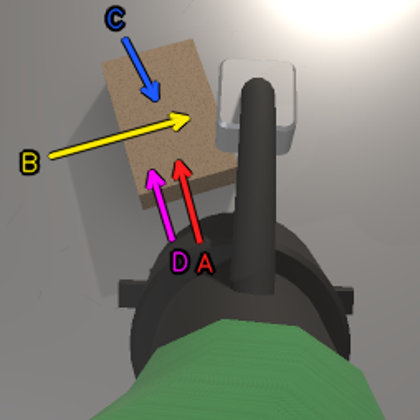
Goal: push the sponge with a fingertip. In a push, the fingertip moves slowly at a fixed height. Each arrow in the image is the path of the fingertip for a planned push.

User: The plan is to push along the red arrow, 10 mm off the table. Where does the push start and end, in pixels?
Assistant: From (199, 241) to (178, 163)

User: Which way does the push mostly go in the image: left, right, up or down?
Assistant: up

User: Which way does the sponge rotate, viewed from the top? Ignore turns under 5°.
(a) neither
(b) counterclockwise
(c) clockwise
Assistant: a
